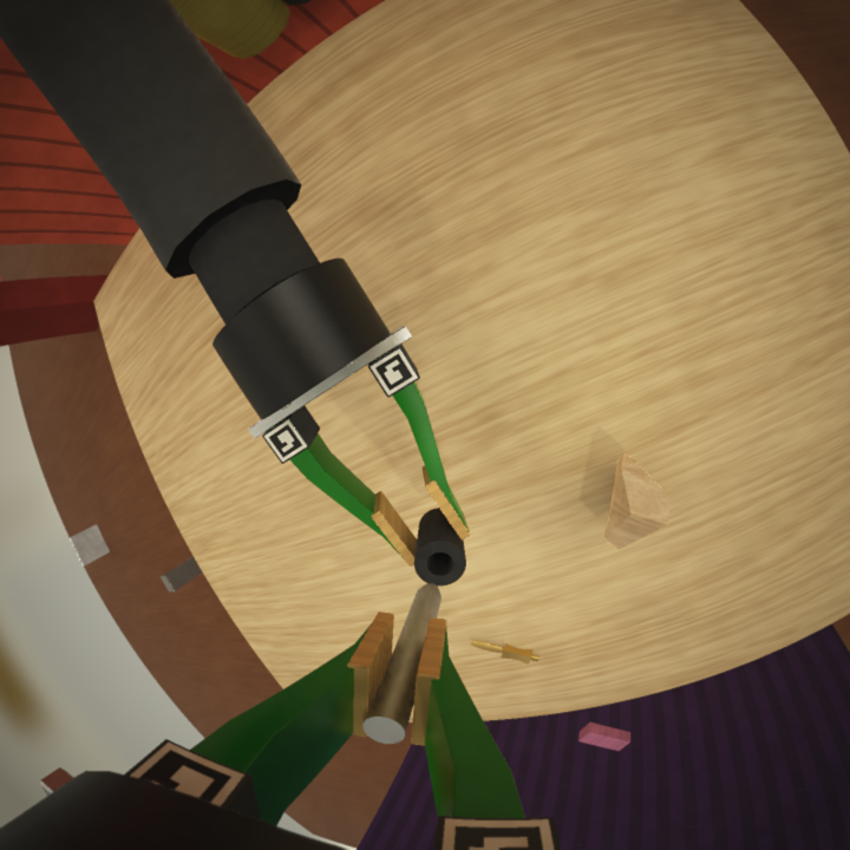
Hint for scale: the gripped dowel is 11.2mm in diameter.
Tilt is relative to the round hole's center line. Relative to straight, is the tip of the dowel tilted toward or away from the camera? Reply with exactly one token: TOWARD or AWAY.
AWAY
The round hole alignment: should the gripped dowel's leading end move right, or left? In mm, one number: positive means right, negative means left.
4
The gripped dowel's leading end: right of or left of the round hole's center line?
left
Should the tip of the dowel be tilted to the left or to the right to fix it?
The tip should be tilted to the left.
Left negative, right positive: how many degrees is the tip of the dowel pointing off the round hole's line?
7°
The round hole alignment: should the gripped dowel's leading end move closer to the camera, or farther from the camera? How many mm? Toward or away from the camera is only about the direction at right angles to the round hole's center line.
0 mm
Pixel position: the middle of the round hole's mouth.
(440, 564)
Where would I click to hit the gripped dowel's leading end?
(430, 590)
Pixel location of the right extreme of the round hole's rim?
(453, 564)
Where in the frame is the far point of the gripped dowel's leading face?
(430, 597)
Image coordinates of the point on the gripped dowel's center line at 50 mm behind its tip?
(409, 655)
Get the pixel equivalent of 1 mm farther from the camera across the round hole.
1.7
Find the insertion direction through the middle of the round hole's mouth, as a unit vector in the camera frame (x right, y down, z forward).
[0.03, -0.15, 0.99]
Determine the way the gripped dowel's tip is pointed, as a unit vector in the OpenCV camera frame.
[0.15, -0.07, 0.99]
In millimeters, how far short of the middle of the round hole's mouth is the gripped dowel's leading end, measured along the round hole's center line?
24 mm
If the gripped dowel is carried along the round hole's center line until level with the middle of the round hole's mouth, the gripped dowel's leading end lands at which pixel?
(431, 564)
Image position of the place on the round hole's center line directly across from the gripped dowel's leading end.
(440, 589)
